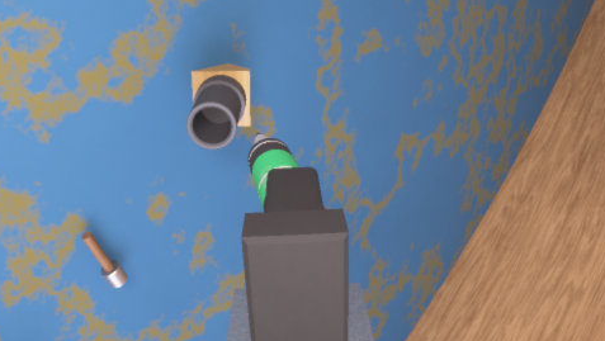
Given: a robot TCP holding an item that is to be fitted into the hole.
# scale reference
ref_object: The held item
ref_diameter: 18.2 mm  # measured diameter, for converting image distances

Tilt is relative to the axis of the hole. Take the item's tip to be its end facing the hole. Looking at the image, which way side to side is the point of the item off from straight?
Left

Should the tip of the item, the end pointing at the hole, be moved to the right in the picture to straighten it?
Yes

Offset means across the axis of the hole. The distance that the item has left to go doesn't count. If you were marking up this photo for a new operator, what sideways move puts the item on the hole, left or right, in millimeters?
Left, 23.8 mm

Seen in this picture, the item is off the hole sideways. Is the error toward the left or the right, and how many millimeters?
Toward the right, 23.8 mm

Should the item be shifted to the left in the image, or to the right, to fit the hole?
It should be shifted to the left.

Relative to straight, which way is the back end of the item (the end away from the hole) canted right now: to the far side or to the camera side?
Camera side

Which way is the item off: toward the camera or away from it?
Toward the camera, 6.4 mm.
